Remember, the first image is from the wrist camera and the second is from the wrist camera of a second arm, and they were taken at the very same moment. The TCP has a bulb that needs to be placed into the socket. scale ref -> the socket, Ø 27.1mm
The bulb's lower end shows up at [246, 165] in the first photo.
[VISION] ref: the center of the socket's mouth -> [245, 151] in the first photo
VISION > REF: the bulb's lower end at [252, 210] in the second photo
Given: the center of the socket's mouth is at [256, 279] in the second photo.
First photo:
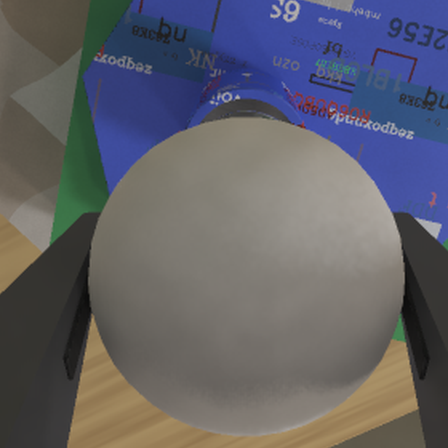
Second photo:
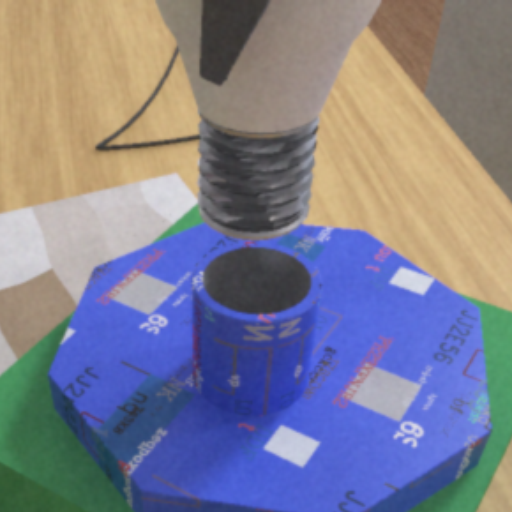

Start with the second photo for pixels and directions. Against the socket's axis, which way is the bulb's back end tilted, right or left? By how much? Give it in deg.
0 degrees
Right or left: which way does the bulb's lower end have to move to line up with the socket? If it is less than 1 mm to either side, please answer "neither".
right
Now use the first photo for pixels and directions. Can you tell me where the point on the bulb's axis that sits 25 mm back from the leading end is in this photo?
[246, 203]
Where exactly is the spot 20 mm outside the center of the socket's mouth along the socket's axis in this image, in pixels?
[245, 175]
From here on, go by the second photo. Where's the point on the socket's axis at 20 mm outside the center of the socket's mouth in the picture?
[261, 209]
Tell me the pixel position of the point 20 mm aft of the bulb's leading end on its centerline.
[257, 129]
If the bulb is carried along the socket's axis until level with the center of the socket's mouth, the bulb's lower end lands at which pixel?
[248, 277]
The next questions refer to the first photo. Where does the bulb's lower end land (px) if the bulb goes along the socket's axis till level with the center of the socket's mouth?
[246, 143]
